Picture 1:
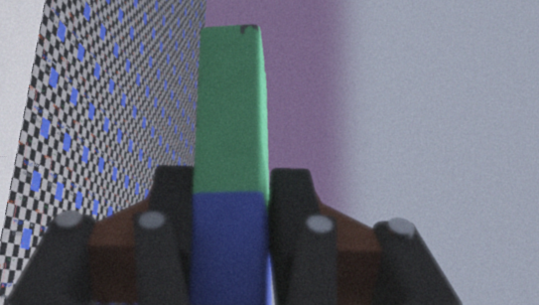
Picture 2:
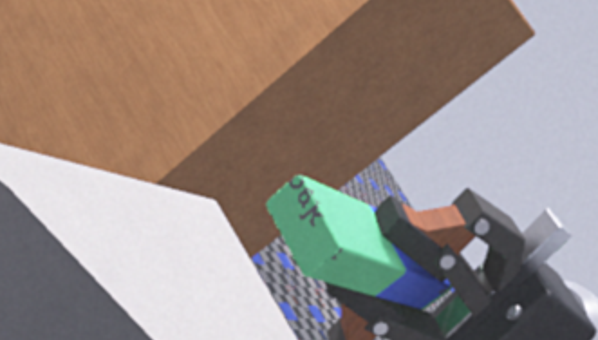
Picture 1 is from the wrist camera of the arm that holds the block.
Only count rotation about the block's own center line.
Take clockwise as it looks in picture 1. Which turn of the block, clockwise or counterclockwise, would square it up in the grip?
clockwise
